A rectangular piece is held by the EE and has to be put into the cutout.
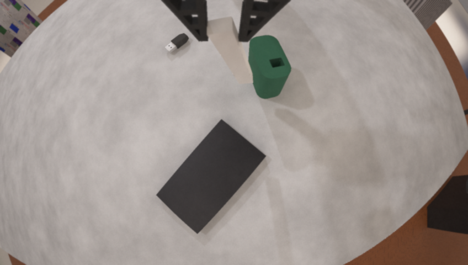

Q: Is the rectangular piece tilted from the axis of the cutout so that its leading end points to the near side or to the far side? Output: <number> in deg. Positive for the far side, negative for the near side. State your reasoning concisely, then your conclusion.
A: Leading end at (245, 78)
50 mm back along its center line: (232, 51)
If it were straight, that would be at (247, 39)
The difference has a component of 12.9 px to the near side
At about 1.24 px/mm, that's 12.9 / 1.24 = 10.4 mm
Its back end leans asin(10.4 / 50) = 12° that way, so its leading end points to the far side
Answer: 12
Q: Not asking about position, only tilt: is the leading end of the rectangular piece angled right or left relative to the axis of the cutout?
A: right
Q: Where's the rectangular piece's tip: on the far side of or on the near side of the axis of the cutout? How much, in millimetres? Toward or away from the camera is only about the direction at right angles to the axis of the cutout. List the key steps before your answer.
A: Leading end at (245, 78), cutout at (277, 62)
Gap along the axis ≈ 3.0 mm
Pushed straight in, it lands at (245, 80)
Its miss has a component of 24.2 px to the near side
Scale that way ≈ 0.92 px/mm
Offset = 24.2 / 0.92 = 26.3 mm
Answer: 26.3 mm to the near side
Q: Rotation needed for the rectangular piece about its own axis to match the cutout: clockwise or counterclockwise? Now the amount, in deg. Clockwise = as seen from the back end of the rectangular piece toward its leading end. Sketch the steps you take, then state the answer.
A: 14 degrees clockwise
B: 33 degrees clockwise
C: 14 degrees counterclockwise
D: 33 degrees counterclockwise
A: Across its leading end, its midline runs from (238, 79) to (252, 78)
Matched to the cutout, that would run from (239, 80) to (252, 76)
So it's rolled about 14° clockwise
Answer: C
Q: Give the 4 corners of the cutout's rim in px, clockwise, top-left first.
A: (268, 59), (281, 57), (285, 65), (272, 67)
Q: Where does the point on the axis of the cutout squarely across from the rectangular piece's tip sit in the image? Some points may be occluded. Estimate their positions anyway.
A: (277, 60)
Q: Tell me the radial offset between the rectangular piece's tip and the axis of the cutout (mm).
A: 35.9
